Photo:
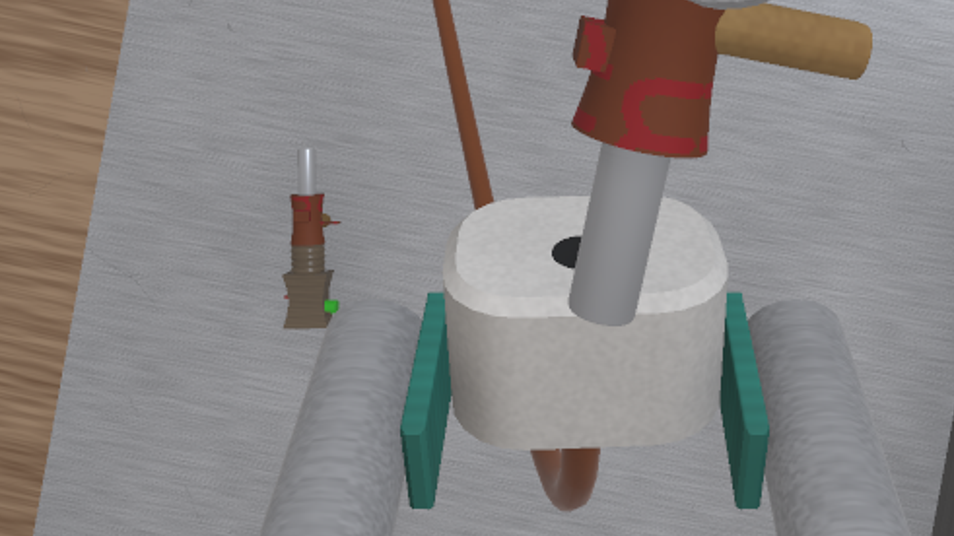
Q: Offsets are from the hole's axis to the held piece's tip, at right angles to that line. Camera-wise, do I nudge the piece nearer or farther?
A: farther
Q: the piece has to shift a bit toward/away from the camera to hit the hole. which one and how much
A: away, 13.9 mm
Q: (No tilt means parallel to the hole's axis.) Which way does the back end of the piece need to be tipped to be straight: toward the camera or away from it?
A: The back end needs to be tipped toward the camera.
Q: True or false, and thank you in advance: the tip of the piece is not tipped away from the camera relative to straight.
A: True
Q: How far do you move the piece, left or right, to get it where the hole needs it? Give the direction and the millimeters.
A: 1.6 mm left
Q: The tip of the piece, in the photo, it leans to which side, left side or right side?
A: left
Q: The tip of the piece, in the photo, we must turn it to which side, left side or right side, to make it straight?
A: right
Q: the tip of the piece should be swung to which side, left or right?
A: right
